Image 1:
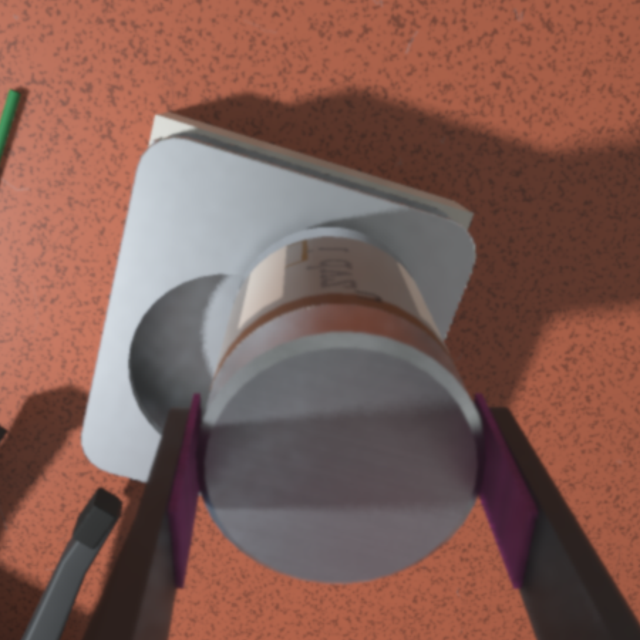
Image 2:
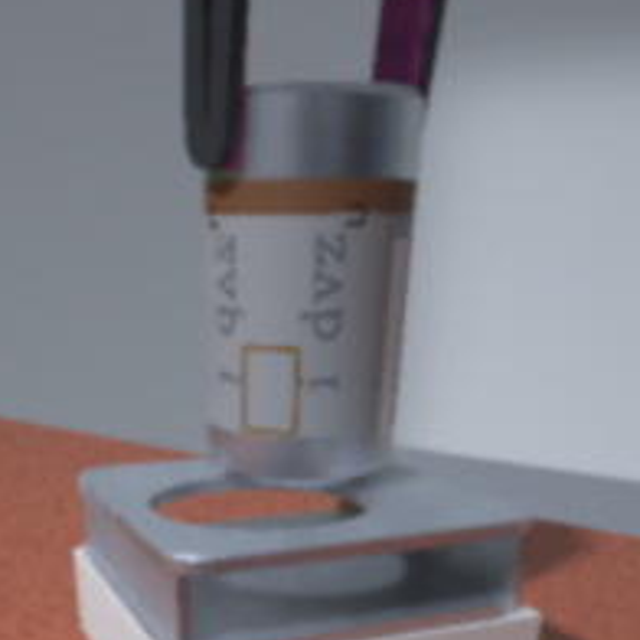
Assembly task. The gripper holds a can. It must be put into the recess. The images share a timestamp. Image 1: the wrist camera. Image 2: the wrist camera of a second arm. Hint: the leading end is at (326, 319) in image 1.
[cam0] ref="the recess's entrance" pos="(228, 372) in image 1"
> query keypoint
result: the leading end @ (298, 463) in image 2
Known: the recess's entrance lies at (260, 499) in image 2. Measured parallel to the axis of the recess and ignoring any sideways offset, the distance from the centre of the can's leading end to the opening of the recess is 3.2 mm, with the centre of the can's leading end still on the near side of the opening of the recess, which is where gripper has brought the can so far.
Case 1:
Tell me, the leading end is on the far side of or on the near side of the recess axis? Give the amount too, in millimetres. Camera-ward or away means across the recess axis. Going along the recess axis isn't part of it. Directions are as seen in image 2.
31.3 mm to the far side
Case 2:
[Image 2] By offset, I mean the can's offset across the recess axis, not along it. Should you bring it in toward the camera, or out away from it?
In toward the camera
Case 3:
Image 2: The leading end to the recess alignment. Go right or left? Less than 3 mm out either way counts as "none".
Left
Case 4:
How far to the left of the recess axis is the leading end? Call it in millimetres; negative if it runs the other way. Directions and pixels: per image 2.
-10.4
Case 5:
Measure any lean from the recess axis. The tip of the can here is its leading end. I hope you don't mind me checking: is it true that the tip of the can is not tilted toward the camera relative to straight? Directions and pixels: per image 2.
Yes
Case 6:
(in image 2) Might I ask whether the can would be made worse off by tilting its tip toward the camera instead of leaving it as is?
No
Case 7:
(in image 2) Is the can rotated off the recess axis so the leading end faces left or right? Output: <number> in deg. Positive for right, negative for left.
-0.4
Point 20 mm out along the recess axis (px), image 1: (223, 398)
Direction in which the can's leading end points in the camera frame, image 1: [0.02, -0.44, 0.90]
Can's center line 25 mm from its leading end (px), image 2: (302, 370)
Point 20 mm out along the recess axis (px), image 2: (260, 418)
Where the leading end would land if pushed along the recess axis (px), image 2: (298, 474)
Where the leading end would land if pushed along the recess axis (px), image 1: (325, 316)
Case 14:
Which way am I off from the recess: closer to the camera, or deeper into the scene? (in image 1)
Closer to the camera.
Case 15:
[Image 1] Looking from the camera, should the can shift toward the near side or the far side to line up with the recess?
Far side
